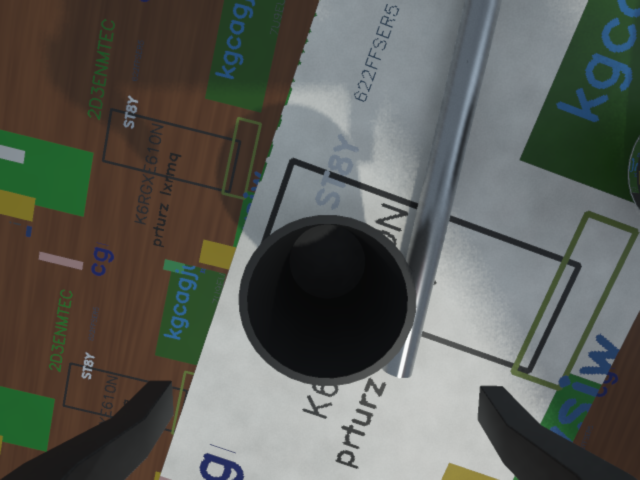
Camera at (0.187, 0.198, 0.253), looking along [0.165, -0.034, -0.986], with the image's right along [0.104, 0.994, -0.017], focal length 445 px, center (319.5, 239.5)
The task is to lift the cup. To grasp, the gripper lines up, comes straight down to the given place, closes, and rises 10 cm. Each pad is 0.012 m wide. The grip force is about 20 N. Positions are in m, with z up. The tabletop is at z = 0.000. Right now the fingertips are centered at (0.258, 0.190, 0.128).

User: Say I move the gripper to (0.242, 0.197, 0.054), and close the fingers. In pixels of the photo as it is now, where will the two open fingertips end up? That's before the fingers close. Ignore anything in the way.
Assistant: (236, 283) and (437, 285)

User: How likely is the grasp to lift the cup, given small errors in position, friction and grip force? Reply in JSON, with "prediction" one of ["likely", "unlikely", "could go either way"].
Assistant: {"prediction": "likely"}

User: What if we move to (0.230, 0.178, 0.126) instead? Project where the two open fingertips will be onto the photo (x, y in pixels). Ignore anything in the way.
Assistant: (120, 312) and (430, 316)

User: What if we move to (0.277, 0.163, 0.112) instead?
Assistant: (119, 432) and (384, 437)

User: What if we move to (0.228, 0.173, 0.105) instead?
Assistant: (132, 290) and (401, 294)

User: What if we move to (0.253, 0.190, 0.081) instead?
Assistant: (210, 327) and (439, 330)
